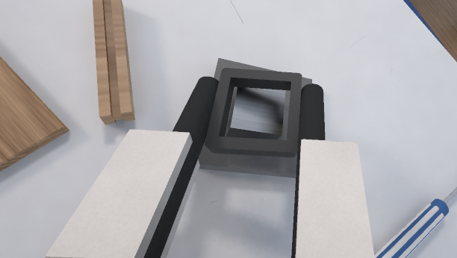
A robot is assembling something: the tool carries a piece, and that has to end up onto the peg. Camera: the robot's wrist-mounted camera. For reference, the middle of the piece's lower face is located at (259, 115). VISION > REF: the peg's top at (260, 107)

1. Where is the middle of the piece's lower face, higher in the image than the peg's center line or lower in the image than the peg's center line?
lower

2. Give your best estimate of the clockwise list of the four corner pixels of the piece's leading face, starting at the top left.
(226, 77), (301, 82), (296, 157), (209, 153)

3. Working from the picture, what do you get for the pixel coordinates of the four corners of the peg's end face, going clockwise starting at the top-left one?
(238, 80), (285, 90), (281, 135), (230, 127)

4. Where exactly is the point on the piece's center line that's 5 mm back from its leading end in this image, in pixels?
(258, 111)

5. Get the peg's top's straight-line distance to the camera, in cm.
14.3 cm

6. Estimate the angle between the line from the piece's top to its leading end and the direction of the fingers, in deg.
68 degrees

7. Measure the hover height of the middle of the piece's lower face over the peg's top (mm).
6 mm

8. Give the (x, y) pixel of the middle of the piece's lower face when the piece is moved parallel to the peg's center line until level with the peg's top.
(256, 119)

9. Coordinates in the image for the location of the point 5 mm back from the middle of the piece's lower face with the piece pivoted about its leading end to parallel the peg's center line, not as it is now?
(261, 111)
